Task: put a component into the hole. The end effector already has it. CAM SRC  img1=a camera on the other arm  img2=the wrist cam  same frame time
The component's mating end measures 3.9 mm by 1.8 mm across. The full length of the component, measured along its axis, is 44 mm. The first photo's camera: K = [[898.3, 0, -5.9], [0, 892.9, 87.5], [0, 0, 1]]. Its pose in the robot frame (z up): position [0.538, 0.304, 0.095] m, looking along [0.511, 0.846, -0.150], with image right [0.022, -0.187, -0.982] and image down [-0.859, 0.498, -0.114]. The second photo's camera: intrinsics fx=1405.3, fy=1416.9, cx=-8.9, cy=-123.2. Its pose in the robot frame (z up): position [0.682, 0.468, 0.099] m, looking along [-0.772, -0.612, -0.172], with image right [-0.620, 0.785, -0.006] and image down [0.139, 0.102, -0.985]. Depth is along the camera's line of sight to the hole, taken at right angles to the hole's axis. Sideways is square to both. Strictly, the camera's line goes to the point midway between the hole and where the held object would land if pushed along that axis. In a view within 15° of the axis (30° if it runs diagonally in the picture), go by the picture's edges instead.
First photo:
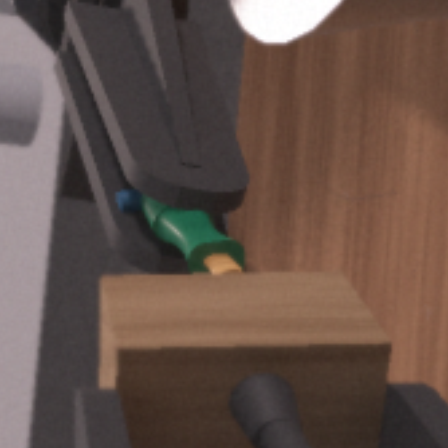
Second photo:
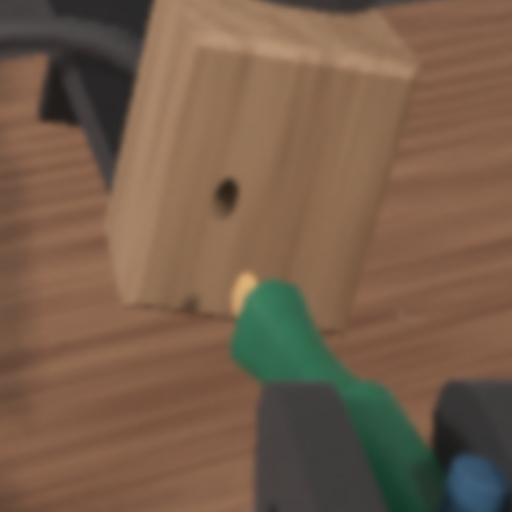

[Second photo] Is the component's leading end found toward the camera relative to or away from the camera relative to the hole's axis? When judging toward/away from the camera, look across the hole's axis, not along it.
away
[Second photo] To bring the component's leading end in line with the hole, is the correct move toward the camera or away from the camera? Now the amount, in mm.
toward, 2.8 mm
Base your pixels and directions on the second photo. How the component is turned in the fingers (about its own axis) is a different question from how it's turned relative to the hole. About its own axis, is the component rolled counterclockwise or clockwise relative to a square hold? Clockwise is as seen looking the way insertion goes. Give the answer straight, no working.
clockwise
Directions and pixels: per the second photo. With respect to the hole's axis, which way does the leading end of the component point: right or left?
left
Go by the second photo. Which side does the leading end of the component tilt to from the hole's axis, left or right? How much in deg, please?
left, 10°
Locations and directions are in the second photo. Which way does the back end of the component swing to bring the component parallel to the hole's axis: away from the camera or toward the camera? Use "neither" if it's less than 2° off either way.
neither
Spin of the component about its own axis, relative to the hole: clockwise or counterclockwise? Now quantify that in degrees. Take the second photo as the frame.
clockwise, 4°
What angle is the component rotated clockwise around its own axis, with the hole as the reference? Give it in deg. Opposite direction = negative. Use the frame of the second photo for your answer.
4
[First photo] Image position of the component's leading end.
(230,275)
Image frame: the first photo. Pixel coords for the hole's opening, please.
(226,318)
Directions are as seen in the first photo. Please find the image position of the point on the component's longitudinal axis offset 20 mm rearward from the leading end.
(187,227)
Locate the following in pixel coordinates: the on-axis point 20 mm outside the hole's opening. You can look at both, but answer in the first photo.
(193,242)
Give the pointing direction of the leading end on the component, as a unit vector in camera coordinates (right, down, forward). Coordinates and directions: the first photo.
[0.08, 0.18, -0.98]
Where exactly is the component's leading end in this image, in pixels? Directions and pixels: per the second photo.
(242,292)
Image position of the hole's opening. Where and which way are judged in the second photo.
(225,199)
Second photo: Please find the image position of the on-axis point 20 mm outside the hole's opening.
(274,324)
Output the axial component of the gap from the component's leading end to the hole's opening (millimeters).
10.6 mm
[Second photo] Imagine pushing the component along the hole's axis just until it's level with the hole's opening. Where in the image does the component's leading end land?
(219,229)
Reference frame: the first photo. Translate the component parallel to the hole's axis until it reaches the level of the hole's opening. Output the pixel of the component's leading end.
(251,319)
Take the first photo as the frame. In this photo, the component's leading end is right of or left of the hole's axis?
right
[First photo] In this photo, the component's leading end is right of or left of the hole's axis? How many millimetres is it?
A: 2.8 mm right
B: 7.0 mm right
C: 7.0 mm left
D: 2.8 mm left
A
